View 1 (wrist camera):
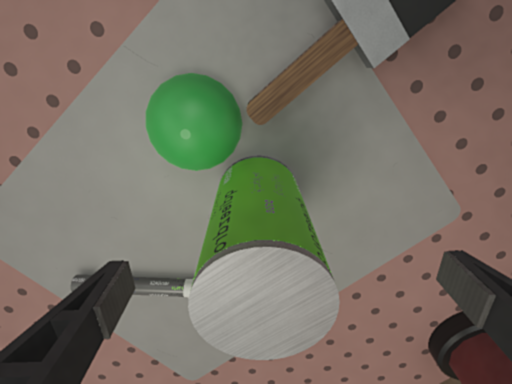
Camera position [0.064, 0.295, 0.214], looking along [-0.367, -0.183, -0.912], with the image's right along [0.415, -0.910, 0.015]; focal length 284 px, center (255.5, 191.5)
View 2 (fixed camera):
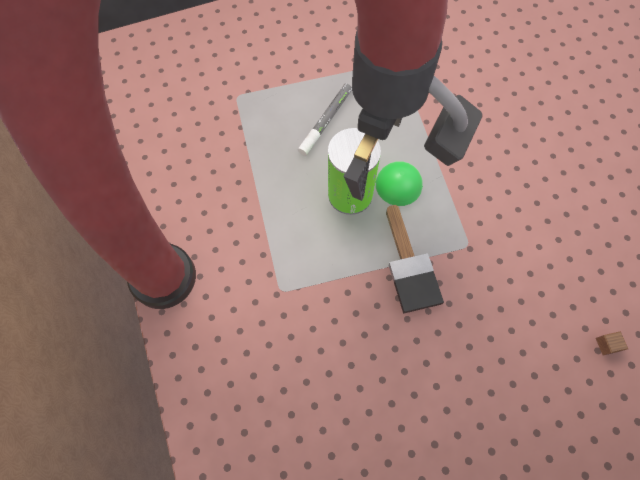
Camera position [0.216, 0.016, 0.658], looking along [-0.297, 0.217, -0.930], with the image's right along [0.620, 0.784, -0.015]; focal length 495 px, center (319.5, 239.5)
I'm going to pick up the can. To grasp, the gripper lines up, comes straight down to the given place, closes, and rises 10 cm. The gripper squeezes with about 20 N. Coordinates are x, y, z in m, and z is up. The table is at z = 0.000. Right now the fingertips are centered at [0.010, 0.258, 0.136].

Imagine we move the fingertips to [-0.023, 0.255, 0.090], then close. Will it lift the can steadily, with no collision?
Yes.
